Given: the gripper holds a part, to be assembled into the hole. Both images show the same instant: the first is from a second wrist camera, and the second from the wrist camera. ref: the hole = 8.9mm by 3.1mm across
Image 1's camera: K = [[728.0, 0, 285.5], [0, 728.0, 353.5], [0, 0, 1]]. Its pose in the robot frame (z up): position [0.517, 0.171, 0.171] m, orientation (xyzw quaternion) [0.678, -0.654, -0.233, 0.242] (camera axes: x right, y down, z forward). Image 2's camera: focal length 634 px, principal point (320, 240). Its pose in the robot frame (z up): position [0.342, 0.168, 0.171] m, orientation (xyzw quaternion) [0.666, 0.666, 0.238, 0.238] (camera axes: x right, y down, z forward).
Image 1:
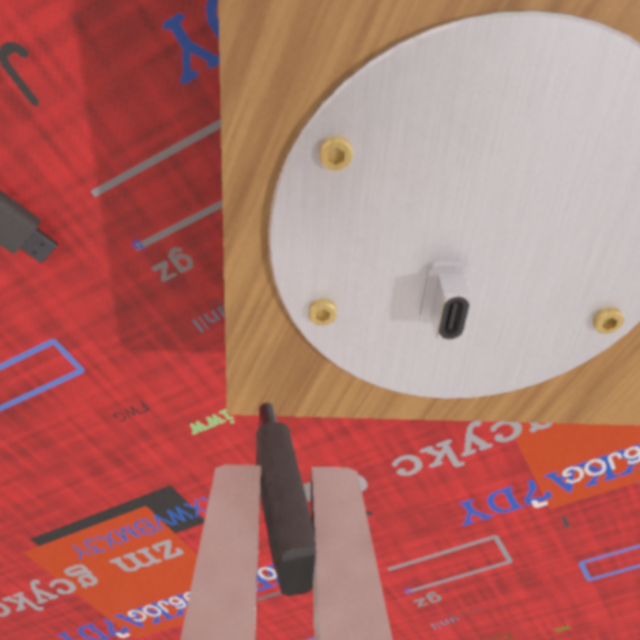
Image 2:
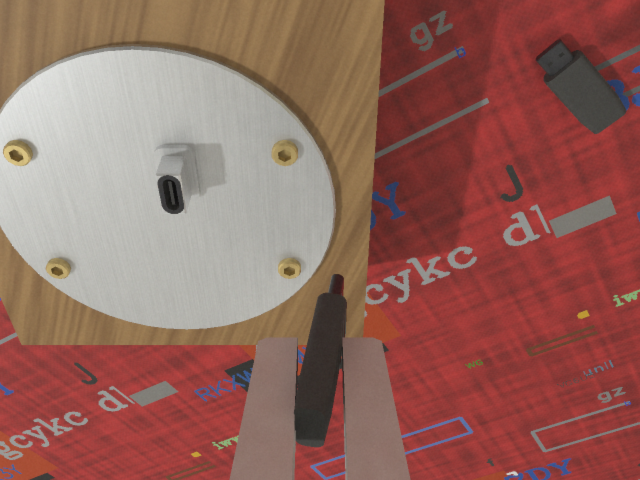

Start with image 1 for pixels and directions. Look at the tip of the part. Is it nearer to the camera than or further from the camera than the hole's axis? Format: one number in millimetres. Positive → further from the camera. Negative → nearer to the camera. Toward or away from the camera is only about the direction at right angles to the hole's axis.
-8
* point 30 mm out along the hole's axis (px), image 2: (143, 282)
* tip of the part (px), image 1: (265, 419)
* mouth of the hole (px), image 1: (453, 318)
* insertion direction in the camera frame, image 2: [0.00, -0.63, 0.77]
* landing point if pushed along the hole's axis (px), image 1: (268, 312)
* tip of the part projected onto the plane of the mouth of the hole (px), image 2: (334, 195)
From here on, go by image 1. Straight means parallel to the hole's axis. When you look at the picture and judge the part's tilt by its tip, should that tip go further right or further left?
The tip should go further right.
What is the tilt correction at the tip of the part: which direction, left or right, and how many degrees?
Right, 10°
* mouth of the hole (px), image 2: (171, 195)
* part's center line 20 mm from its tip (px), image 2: (321, 369)
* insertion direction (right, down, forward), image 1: [0.00, -0.63, 0.77]
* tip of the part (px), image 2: (337, 288)
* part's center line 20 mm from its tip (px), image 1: (284, 508)
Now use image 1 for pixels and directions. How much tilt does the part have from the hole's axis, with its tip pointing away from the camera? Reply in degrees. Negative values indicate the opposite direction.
0
